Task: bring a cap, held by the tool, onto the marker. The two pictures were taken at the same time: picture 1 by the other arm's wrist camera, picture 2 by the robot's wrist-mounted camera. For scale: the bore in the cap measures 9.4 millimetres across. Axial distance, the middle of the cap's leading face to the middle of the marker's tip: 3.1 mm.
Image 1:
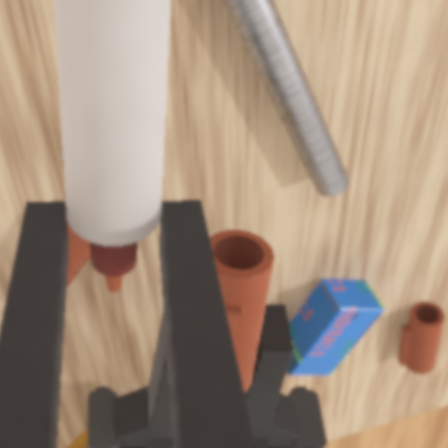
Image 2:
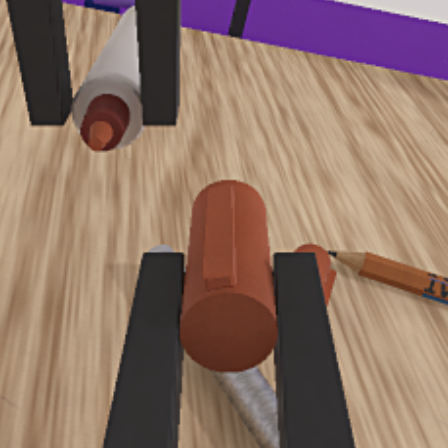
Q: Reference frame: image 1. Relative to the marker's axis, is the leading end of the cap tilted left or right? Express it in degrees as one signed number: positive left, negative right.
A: 0
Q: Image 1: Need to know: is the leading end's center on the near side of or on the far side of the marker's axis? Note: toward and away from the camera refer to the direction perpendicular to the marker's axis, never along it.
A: Far side
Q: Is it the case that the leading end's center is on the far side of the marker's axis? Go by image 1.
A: Yes
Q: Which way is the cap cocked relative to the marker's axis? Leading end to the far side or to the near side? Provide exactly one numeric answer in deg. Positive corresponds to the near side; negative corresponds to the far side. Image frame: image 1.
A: 0
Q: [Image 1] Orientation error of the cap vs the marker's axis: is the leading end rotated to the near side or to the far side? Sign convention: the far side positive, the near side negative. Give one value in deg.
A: 0
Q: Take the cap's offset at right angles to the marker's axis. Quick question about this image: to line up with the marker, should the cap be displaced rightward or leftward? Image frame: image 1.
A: It should be displaced leftward.
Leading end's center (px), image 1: (238, 252)
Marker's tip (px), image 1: (114, 287)
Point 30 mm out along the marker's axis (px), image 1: (114, 391)
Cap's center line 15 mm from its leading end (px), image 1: (230, 306)
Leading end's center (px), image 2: (228, 213)
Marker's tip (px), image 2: (95, 144)
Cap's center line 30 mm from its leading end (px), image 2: (228, 305)
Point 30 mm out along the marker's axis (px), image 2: (61, 221)
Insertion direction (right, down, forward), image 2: [0.02, -0.49, 0.87]
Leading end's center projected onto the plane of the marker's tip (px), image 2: (228, 205)
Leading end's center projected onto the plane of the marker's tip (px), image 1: (240, 239)
